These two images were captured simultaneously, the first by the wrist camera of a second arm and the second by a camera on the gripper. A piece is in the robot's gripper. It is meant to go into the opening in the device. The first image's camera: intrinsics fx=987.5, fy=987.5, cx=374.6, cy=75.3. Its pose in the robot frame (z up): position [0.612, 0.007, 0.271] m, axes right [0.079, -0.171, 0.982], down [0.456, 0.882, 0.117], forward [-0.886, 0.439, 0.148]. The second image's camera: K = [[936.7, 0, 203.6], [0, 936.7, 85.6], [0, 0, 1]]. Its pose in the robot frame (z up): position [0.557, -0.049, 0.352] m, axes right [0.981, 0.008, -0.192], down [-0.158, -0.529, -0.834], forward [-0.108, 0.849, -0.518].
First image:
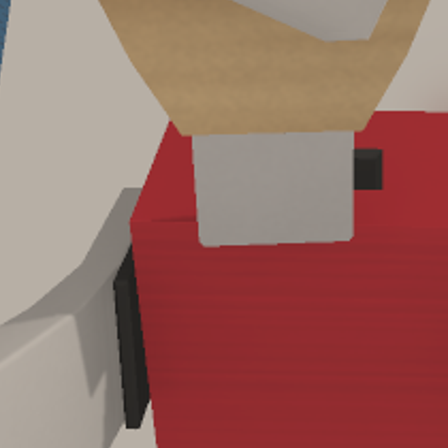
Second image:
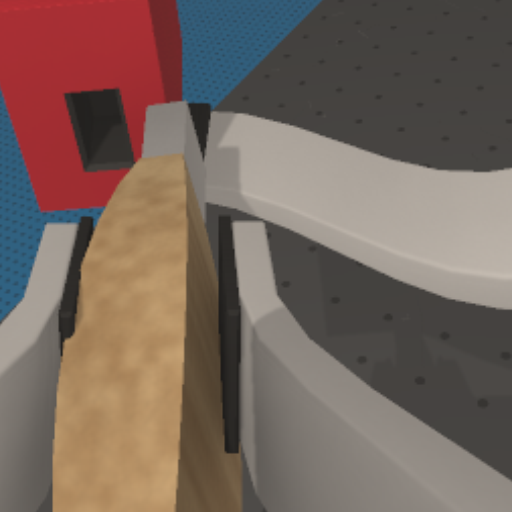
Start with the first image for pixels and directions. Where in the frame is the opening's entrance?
(305, 167)

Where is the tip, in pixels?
(277, 226)

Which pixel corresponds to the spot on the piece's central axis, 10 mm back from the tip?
(273, 131)

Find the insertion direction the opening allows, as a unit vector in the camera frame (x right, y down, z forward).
[-0.01, 0.89, 0.45]

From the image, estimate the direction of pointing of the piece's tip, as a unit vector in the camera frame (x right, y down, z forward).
[-0.01, 0.91, 0.42]

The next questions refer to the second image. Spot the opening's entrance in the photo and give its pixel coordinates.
(101, 132)

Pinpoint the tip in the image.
(177, 136)

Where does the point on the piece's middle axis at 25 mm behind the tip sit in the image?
(169, 277)

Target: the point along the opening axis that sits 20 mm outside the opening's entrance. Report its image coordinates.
(91, 241)

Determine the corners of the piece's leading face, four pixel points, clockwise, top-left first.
(148, 105), (186, 100), (204, 165), (169, 169)

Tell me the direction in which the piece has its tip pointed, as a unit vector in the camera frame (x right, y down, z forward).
[0.02, -0.66, 0.75]

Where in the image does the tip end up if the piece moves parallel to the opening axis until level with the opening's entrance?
(177, 134)

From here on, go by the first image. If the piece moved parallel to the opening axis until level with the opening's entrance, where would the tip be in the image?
(277, 229)

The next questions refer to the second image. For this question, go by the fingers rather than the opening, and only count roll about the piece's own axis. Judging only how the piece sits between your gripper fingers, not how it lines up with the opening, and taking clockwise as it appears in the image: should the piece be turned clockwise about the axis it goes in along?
Yes

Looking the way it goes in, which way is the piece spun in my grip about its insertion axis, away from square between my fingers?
Counterclockwise

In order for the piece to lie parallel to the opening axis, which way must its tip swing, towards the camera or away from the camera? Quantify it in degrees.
0°

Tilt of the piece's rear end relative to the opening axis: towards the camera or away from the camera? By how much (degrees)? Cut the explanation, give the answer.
0°

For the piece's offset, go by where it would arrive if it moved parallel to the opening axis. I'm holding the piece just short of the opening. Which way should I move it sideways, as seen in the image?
Left.

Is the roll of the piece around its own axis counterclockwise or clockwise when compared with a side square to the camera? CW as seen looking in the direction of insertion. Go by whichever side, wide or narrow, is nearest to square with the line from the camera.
Counterclockwise

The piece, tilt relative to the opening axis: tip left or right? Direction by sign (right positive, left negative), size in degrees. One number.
+2

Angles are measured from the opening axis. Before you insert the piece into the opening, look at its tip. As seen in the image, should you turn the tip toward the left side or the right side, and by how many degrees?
The left side, 2 degrees

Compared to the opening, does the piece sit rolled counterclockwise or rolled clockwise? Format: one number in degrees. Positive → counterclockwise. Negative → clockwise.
+6

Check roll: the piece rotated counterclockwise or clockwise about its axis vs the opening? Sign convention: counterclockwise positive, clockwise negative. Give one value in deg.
+6

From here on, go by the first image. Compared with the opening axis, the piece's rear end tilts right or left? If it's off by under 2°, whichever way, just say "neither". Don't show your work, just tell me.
neither
